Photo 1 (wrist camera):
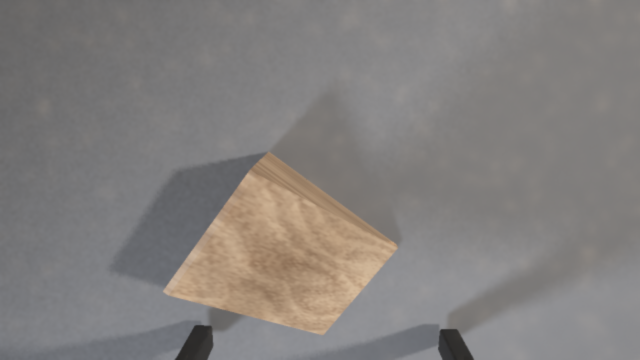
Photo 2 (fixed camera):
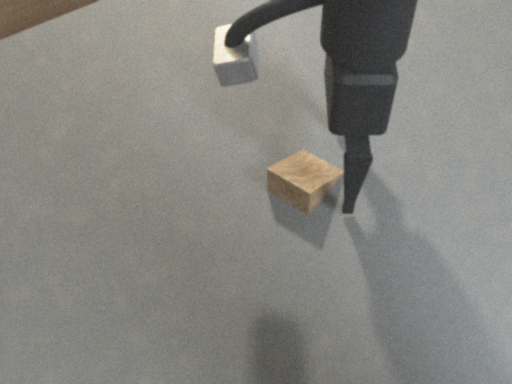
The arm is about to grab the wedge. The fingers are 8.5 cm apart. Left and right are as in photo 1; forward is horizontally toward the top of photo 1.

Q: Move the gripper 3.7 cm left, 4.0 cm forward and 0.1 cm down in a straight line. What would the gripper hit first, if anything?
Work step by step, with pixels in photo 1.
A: Path of the gripper's tip: (325, 337) to (222, 237)
Height above the table: 0.5 cm to 0.4 cm
After 3.7 cm, a finger hits the wedge at (375, 262).
Answer: The wedge
